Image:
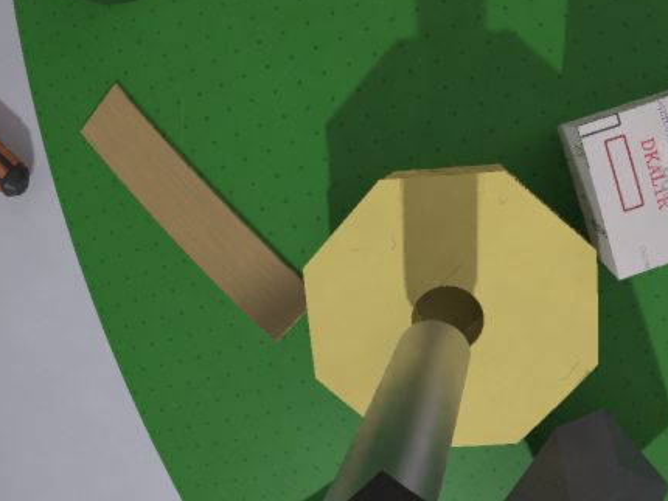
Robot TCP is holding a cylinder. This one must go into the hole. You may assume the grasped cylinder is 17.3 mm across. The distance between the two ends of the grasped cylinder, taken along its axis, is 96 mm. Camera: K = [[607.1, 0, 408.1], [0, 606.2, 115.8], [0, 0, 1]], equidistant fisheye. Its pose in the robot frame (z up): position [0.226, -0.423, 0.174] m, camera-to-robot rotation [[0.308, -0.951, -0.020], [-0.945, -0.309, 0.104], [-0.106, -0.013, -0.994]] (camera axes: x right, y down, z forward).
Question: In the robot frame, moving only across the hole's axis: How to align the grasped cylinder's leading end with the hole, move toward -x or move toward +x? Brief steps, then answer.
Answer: Move to the right ≈ 2.0 mm, along [0.18, -0.98, 0.00]
Move away from the viewer ≈ -4.8 mm, along [-0.98, -0.18, 0.00]
x: 2.0 × 0.18 + -4.8 × -0.98 = 5.1 mm
Answer: +x
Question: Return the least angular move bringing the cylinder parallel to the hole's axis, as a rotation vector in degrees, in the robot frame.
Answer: [2, 9, 0]
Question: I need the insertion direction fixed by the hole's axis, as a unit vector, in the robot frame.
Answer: [0.00, 0.00, -1.00]
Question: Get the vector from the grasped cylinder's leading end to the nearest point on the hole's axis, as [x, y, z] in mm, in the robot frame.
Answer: [5.1, -1.2, 0.0]
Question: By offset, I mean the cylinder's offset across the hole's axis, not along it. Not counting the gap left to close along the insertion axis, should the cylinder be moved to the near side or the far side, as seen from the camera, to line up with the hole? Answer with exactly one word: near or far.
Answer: near
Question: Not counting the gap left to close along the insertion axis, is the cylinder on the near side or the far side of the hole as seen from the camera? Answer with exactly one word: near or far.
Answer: far
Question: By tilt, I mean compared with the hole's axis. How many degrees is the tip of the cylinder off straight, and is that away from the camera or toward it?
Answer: 8°, toward the camera
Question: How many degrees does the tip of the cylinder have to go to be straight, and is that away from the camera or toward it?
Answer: 8°, away from the camera
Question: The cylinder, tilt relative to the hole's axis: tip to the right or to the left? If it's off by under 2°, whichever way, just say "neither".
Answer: right
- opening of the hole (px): [447, 320]
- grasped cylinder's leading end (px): [433, 352]
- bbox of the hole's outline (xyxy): [411, 285, 484, 353]
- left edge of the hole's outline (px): [411, 314]
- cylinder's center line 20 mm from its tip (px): [418, 398]
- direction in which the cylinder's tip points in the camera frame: [0.19, -0.12, 0.97]
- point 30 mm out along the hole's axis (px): [441, 365]
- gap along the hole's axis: 11.2 mm
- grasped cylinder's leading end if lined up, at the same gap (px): [445, 335]
